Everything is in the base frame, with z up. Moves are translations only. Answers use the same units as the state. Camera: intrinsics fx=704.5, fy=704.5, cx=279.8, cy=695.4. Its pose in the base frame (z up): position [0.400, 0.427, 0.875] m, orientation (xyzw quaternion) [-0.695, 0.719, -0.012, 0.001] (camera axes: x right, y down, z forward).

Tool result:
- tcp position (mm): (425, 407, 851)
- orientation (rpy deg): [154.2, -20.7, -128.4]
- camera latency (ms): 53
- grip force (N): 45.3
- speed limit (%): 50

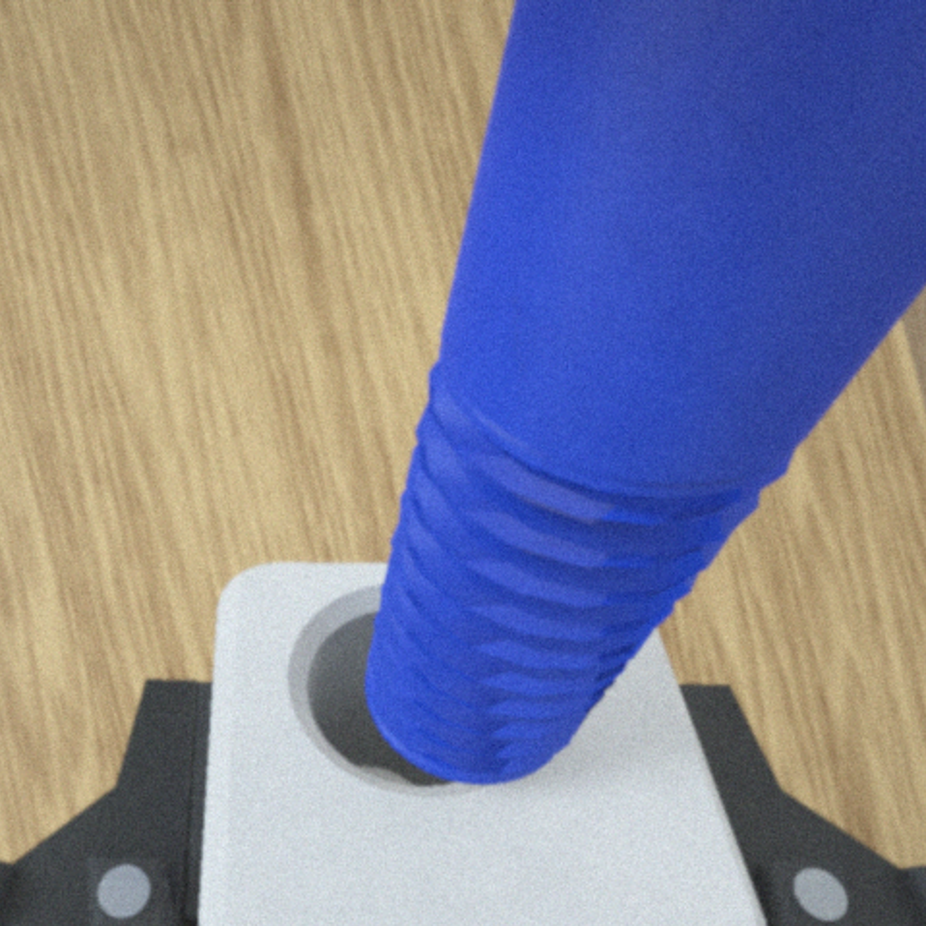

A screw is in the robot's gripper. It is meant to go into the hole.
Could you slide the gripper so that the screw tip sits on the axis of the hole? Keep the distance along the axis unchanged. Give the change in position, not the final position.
(3, 4, -2)
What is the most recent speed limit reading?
50%
